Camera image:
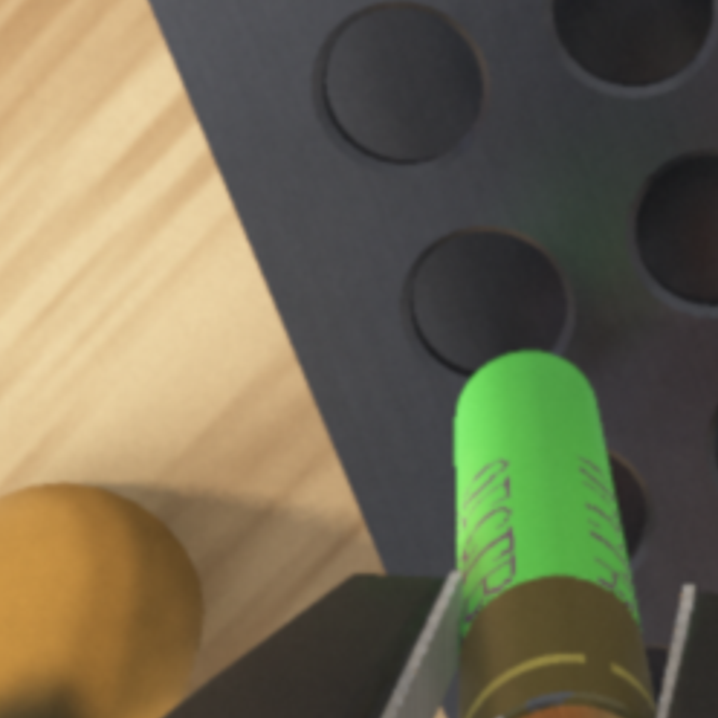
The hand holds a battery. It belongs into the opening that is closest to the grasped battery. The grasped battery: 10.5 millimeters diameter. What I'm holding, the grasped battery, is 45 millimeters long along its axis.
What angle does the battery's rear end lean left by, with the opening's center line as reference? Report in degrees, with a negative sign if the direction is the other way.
-8
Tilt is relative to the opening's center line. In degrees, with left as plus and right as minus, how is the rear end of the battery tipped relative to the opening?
-8°
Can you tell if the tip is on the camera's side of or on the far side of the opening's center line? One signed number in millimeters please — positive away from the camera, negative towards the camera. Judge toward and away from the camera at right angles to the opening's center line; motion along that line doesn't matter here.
3
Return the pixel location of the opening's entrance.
(487, 309)
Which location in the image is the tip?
(526, 415)
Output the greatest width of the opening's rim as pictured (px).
158
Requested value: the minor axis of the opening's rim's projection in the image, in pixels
149
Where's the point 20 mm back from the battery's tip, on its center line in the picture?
(540, 549)
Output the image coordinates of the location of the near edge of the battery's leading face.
(544, 353)
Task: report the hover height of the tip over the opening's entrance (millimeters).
10
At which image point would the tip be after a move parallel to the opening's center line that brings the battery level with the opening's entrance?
(539, 363)
